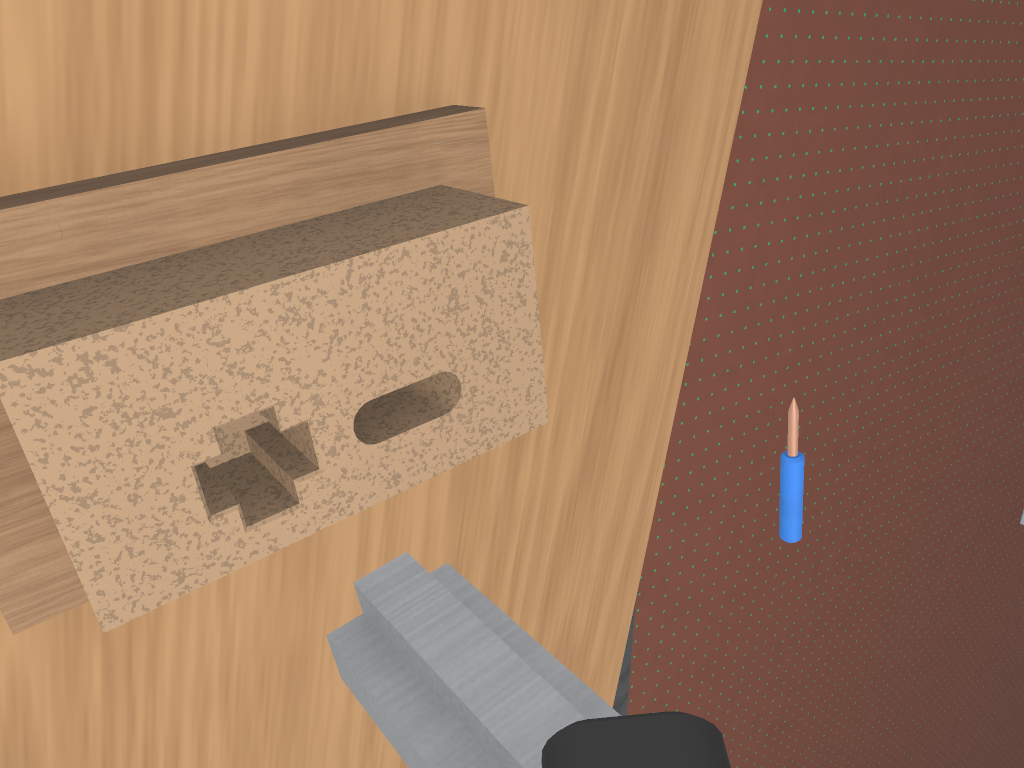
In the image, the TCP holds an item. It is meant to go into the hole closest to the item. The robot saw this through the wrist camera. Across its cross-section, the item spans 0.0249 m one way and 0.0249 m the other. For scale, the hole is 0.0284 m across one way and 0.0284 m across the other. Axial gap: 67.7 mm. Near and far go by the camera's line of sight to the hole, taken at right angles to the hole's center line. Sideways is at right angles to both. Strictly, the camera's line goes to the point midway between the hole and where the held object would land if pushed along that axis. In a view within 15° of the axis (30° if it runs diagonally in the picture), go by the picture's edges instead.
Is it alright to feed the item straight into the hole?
Not yet. Roll the item 3° clockwise, as seen from its rear end. Then slide it straight in.
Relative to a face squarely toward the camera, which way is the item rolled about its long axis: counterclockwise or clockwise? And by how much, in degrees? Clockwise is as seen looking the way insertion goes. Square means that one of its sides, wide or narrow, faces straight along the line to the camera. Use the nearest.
19° clockwise
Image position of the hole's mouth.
(261, 469)
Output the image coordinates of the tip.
(395, 619)
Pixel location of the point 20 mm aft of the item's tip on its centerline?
(456, 684)
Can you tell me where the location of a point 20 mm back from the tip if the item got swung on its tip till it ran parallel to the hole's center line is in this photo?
(456, 684)
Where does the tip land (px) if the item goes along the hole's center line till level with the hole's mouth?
(258, 472)
